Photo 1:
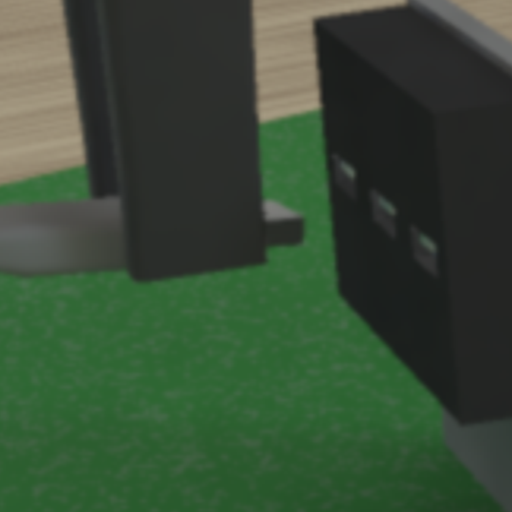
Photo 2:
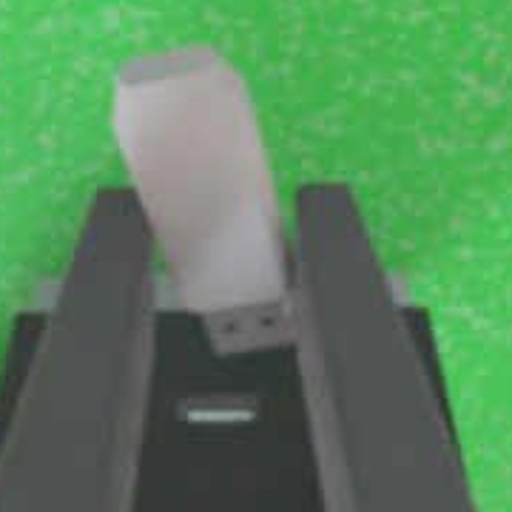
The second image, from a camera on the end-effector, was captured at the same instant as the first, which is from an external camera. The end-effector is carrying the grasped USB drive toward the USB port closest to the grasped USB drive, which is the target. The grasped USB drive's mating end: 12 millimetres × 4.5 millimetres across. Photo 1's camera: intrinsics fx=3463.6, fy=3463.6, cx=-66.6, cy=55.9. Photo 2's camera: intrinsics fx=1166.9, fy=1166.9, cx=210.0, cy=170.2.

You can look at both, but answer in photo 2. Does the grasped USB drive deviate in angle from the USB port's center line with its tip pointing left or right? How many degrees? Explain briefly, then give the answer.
Tip at (255, 337)
50 mm back along its center line: (170, 77)
If it were straight, that would be at (256, 36)
The difference has a component of 85.9 px left
At about 8.22 px/mm, that's 85.9 / 8.22 = 10.5 mm
Its back end leans asin(10.5 / 50) = 12° that way, so its tip points right
Answer: 12° right
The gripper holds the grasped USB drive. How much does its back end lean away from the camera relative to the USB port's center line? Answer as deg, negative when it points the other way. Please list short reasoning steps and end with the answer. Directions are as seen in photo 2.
If it were straight, the grasped USB drive would be seen about 48° from end-on
It's seen about 40° from end-on
Its back end leans 48 - 40 = 8° closer to the camera, so its tip points farther from the camera
Answer: -8
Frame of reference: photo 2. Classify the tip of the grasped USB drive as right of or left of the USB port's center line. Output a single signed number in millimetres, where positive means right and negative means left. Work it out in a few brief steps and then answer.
Tip at (255, 337), USB port at (220, 407)
Gap along the axis ≈ 13.6 mm
Pushed straight in, it lands at (255, 403)
Its miss has a component of 35.4 px right
Scale that way ≈ 6.49 px/mm
Offset = 35.4 / 6.49 = 5.5 mm
Answer: 5.5
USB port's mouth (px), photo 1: (383, 212)
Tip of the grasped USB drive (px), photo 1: (287, 222)
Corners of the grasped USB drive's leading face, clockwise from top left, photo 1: (271, 199), (305, 216), (304, 245), (270, 227)
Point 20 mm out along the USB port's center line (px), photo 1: (254, 232)
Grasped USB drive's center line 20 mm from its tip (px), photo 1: (168, 230)
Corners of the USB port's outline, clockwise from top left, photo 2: (180, 396), (260, 395), (261, 419), (179, 420)
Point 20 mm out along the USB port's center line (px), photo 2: (218, 309)
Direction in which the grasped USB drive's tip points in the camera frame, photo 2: [0.23, 0.72, 0.66]
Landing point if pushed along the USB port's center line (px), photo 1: (374, 209)
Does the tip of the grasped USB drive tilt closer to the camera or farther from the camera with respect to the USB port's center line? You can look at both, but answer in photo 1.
Farther
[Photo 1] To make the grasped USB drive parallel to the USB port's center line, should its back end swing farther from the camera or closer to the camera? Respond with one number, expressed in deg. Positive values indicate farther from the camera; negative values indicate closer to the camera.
14
